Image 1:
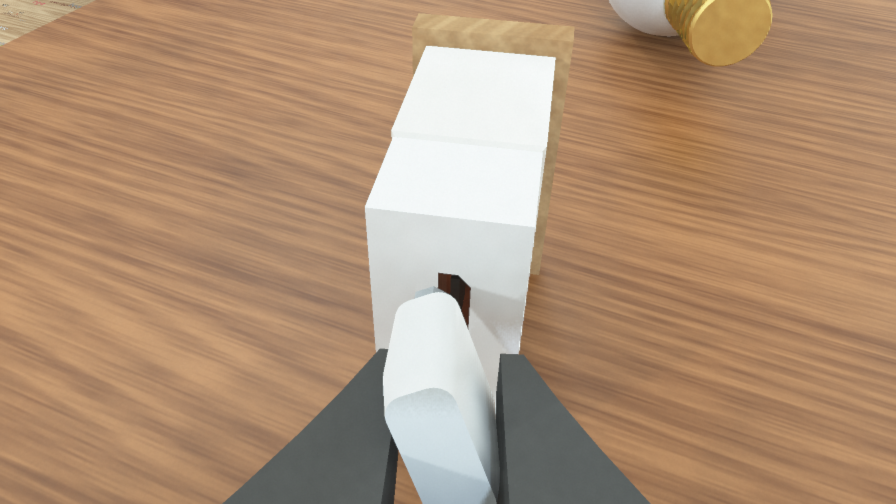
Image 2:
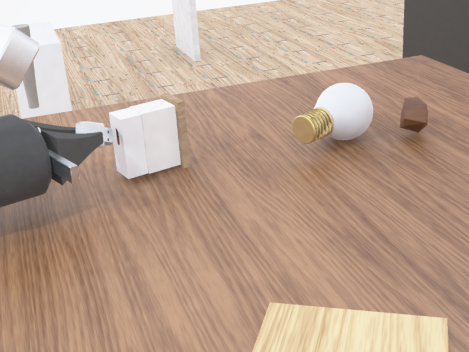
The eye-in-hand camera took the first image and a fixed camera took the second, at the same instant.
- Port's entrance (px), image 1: [453, 309]
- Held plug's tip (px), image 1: [447, 328]
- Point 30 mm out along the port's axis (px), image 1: [415, 489]
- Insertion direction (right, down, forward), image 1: [0.16, -0.66, 0.74]
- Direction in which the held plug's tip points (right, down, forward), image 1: [0.01, -0.34, 0.94]
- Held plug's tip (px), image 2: [111, 136]
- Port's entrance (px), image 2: [117, 137]
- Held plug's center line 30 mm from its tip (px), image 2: [78, 133]
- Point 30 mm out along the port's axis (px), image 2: [83, 146]
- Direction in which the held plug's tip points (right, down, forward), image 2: [0.73, 0.06, 0.68]
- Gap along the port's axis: 5.6 mm
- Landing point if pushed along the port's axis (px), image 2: [117, 135]
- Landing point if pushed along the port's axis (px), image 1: [453, 301]
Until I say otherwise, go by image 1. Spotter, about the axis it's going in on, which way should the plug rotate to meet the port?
Clockwise
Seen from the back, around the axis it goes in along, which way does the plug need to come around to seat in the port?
Clockwise
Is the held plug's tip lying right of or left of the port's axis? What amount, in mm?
Left, 0.3 mm
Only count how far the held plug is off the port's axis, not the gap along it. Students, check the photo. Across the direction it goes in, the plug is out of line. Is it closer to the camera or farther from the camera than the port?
Closer
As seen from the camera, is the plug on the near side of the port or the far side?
near
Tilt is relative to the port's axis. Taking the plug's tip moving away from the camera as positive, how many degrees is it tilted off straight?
23°
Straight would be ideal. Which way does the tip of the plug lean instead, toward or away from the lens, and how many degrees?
Away from the lens, 23°
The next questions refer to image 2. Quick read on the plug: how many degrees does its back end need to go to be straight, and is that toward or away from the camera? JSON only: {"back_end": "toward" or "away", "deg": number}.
{"back_end": "away", "deg": 15}
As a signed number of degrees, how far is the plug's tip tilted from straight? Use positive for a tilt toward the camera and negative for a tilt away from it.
-15°
